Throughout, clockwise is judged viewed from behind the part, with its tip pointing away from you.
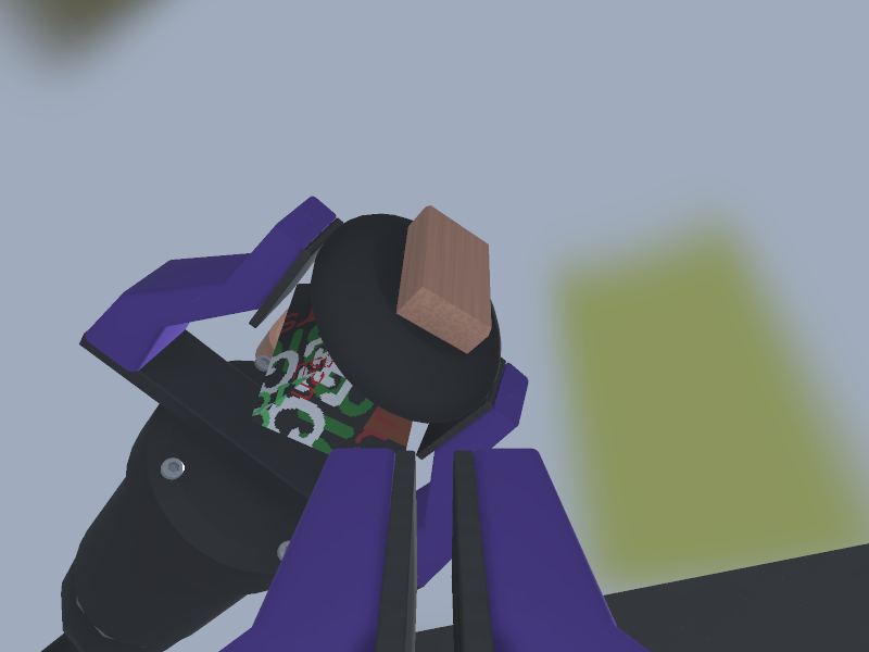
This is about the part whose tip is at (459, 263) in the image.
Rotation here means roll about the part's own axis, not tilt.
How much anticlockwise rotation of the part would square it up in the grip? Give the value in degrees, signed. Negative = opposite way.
16.2
